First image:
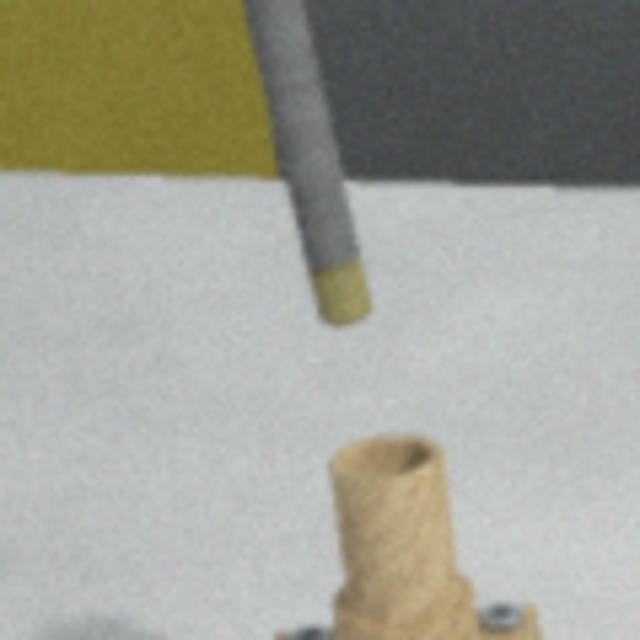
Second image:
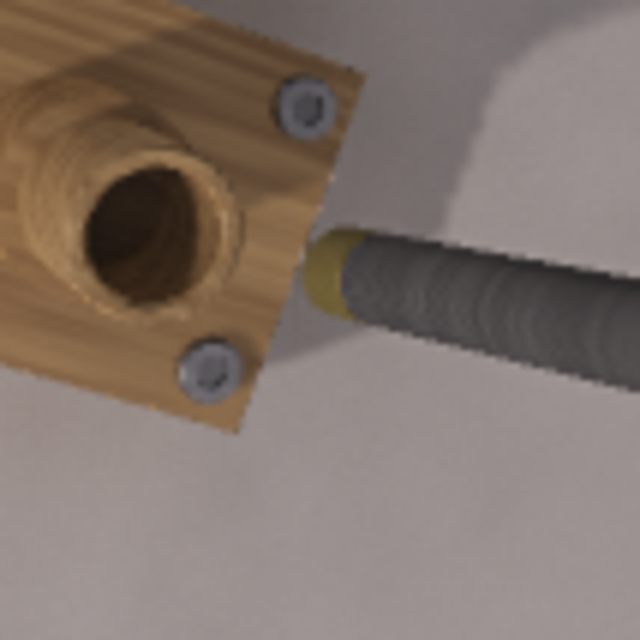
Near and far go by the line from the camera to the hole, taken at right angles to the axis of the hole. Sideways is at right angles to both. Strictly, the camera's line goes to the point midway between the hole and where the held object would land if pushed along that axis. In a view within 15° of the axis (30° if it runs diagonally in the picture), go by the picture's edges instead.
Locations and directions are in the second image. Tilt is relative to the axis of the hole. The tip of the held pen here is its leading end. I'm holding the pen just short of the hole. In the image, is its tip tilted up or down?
Down
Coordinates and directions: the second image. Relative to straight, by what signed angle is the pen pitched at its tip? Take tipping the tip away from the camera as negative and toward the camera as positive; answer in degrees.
+3°
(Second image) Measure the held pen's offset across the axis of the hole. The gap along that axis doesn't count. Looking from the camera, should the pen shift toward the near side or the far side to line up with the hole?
Near side
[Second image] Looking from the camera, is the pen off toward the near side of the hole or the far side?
Far side
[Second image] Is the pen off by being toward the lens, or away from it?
Away from the lens, 10.1 mm.
